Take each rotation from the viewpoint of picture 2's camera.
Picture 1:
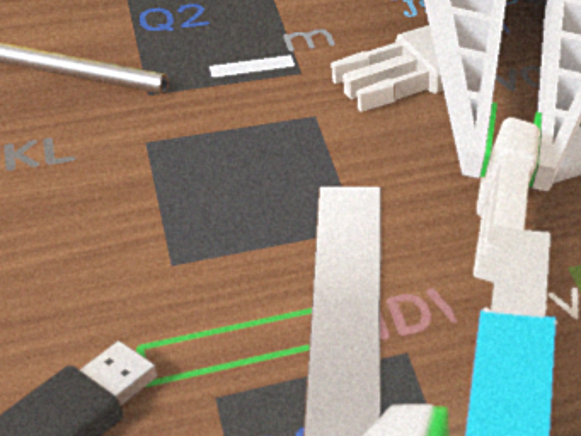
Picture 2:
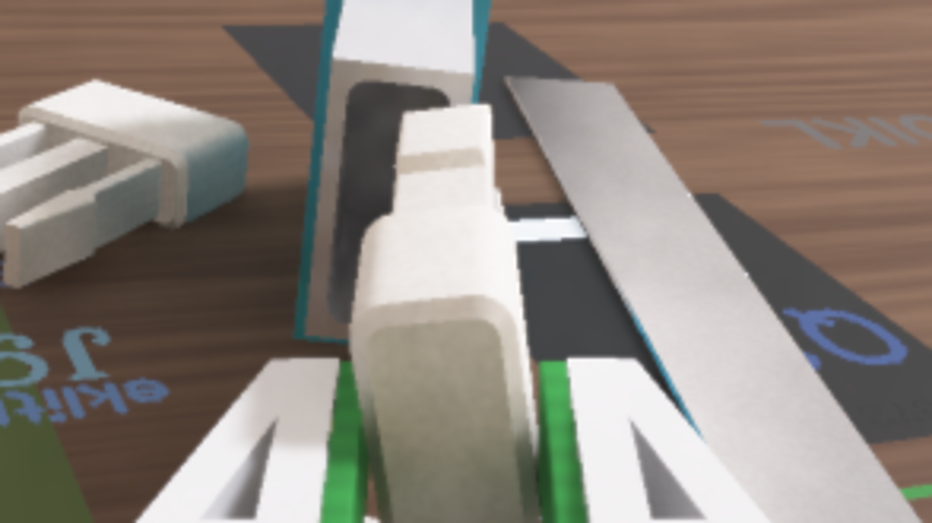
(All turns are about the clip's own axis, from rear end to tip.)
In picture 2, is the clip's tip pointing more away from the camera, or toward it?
Away

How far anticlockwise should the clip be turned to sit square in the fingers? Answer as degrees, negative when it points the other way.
-7

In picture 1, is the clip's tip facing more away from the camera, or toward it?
Toward
